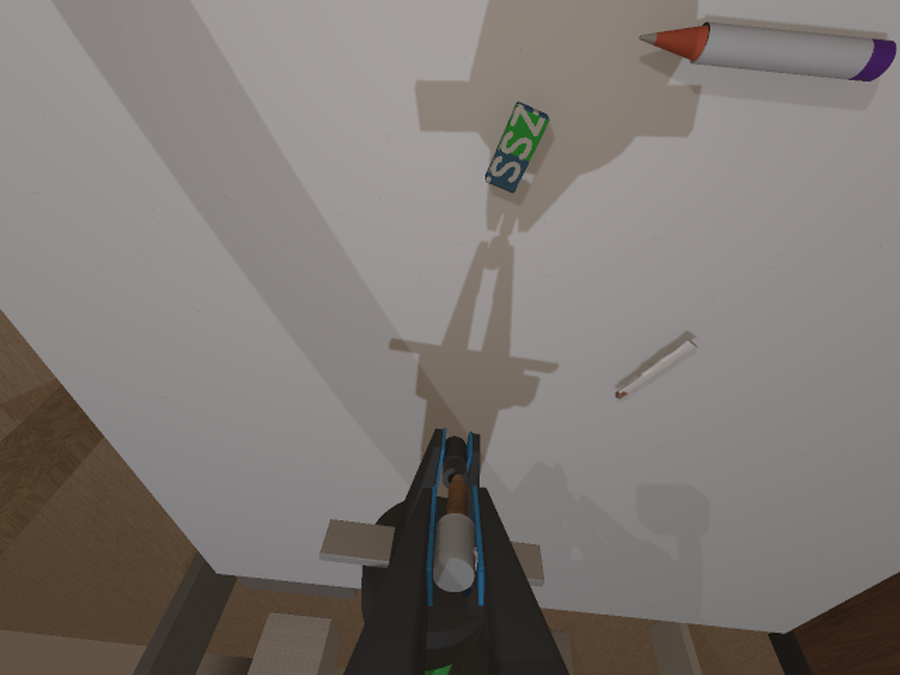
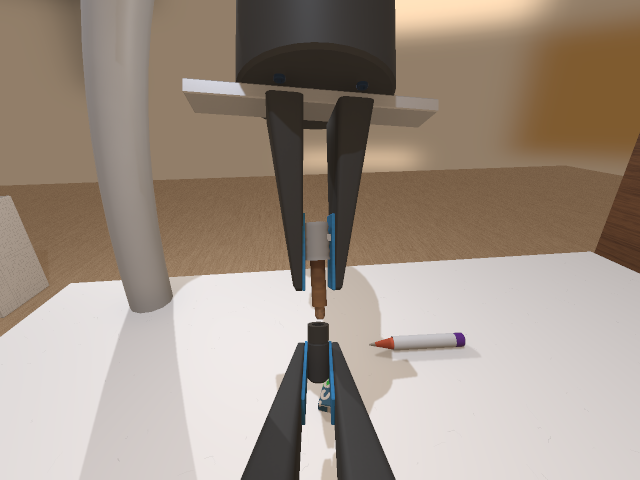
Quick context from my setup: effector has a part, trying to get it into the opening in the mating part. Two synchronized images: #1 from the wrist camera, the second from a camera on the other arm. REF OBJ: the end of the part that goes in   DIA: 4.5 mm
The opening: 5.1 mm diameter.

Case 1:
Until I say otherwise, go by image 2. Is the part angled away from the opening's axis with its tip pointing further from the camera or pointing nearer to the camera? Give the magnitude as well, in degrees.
nearer, 0.2°
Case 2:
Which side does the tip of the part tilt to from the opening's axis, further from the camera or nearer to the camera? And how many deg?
nearer, 0.2°
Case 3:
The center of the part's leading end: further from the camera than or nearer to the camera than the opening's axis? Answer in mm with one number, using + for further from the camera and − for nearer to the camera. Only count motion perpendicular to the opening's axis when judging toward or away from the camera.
2.0
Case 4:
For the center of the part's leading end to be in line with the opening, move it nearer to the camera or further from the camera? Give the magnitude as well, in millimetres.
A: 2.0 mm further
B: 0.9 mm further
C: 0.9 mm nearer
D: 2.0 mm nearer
D
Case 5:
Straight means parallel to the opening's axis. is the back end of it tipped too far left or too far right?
left
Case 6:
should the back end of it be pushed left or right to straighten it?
right
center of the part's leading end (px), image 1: (458, 478)
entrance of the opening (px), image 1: (454, 479)
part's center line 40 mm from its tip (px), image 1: (453, 566)
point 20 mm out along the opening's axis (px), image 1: (455, 517)
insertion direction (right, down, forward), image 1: [0.01, -0.27, 0.96]
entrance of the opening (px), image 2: (318, 324)
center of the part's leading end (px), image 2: (320, 318)
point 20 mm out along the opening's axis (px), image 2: (317, 278)
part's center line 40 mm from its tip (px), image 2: (315, 229)
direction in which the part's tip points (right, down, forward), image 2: [0.05, 1.00, -0.03]
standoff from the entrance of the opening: 1.9 mm
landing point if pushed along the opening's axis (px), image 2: (320, 323)
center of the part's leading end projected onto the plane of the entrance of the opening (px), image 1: (458, 474)
